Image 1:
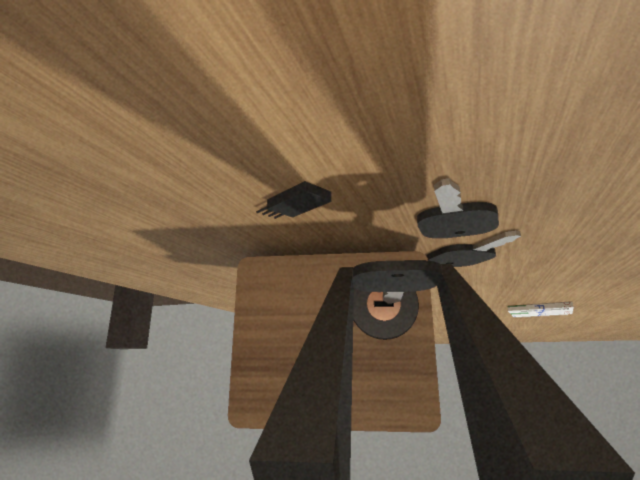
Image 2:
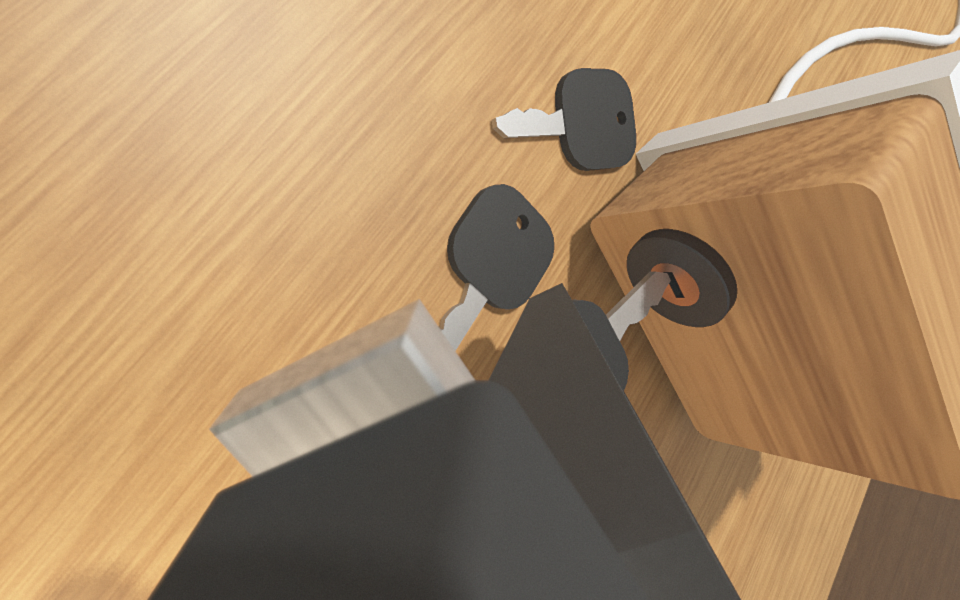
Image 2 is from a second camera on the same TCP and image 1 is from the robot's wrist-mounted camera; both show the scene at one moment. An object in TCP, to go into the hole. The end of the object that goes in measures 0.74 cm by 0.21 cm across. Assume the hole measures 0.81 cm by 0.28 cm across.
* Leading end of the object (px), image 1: (390, 300)
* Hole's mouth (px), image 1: (383, 303)
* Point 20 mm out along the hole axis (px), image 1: (384, 295)
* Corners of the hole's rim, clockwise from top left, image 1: (373, 300), (393, 300), (394, 306), (373, 307)
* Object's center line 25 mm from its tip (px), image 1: (393, 286)
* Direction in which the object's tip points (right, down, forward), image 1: [0.11, 0.35, 0.93]
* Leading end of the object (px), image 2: (665, 276)
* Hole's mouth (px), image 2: (674, 284)
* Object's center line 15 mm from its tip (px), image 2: (629, 313)
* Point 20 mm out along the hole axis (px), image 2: (629, 335)
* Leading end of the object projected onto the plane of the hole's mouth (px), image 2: (666, 276)
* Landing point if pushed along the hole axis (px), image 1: (390, 300)

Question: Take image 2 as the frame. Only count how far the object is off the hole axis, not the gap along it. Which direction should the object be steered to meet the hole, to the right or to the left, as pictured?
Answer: It should be steered to the right.

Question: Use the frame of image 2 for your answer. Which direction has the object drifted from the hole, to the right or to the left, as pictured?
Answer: It has drifted to the left.

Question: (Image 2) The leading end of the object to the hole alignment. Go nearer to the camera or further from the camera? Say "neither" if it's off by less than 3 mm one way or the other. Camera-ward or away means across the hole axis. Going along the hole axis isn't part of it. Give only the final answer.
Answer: neither

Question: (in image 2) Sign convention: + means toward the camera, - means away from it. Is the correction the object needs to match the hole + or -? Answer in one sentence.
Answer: The correction is -.

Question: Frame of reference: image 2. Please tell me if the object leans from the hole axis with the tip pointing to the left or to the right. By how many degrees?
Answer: Right, 3°

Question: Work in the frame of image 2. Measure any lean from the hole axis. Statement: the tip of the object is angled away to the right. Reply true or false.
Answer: true

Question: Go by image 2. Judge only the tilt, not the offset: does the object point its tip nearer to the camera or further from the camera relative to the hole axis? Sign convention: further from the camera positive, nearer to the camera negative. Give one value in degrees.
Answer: -1

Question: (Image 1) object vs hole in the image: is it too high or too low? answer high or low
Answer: high

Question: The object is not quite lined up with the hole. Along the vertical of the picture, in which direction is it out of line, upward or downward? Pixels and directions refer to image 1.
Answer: Upward
